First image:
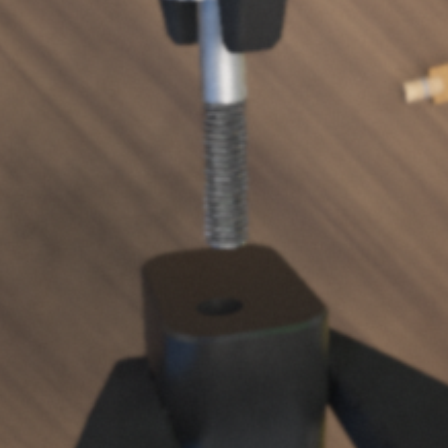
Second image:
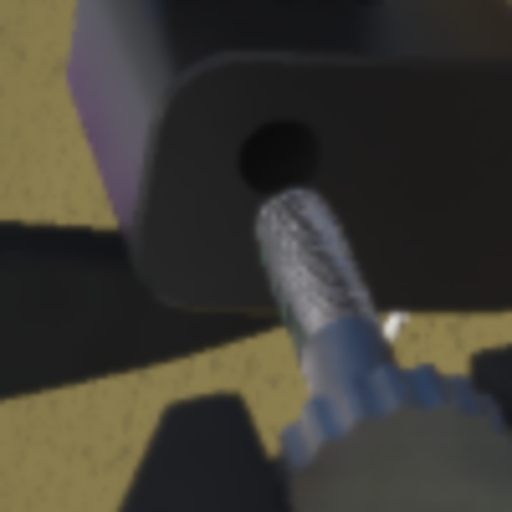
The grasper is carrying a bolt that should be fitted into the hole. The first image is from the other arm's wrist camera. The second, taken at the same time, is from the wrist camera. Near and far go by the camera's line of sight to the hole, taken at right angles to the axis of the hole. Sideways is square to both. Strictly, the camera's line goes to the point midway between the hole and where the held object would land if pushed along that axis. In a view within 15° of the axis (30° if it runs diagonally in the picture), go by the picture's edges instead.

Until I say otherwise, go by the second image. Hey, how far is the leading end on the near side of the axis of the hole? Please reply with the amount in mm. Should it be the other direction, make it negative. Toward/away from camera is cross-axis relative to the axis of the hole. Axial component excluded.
-0.2
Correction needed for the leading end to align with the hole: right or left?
Right
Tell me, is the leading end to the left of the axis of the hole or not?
Yes
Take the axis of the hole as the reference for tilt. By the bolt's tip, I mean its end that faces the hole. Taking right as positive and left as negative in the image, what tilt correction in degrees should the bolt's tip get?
-3°
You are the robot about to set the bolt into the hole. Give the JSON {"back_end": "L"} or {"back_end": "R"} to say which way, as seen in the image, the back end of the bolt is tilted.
{"back_end": "L"}
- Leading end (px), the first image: (226, 240)
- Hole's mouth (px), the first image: (219, 306)
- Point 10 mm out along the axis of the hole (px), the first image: (216, 223)
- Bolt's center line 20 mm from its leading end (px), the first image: (222, 62)
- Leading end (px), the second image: (294, 224)
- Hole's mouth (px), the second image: (279, 158)
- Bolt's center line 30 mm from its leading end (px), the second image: (398, 494)
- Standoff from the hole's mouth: 8.2 mm
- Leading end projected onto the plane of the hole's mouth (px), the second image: (265, 169)
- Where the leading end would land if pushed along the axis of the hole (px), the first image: (228, 308)
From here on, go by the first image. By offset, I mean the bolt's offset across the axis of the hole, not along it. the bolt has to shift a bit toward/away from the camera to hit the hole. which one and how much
away, 0.6 mm
